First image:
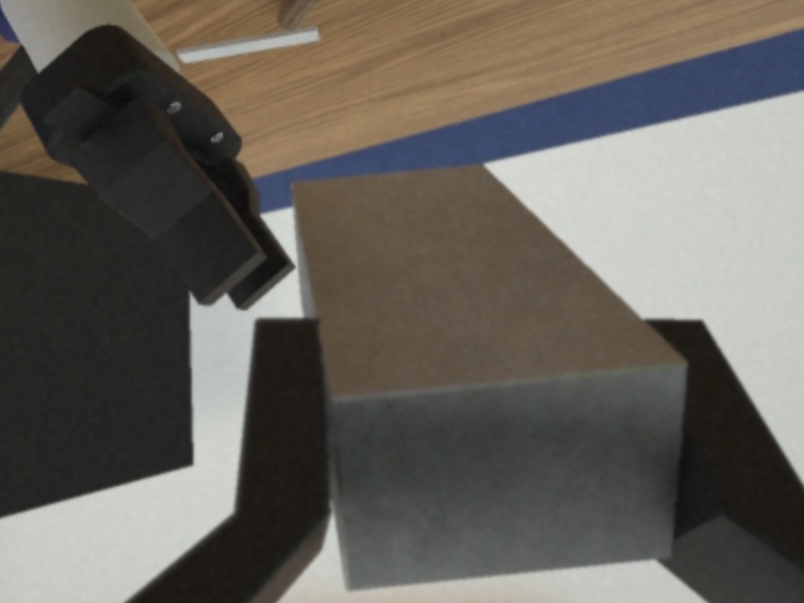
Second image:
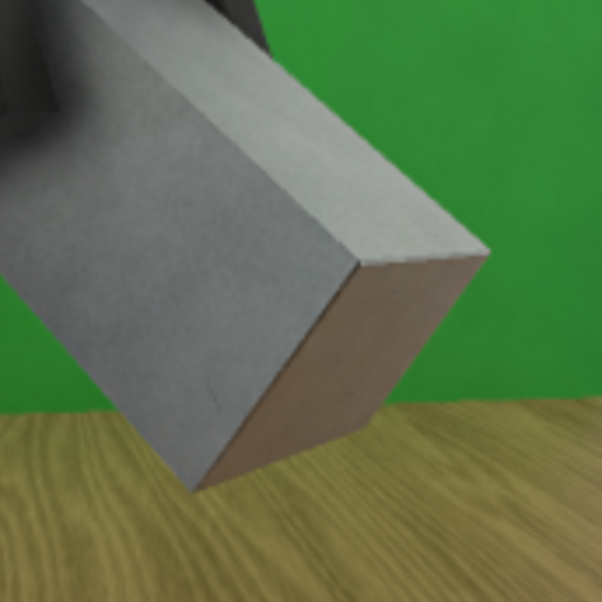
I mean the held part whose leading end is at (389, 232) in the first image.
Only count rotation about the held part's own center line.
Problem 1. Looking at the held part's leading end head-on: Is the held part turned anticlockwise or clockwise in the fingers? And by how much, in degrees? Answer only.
4.8° clockwise
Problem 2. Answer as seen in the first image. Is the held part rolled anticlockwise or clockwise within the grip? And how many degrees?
4.8° anticlockwise
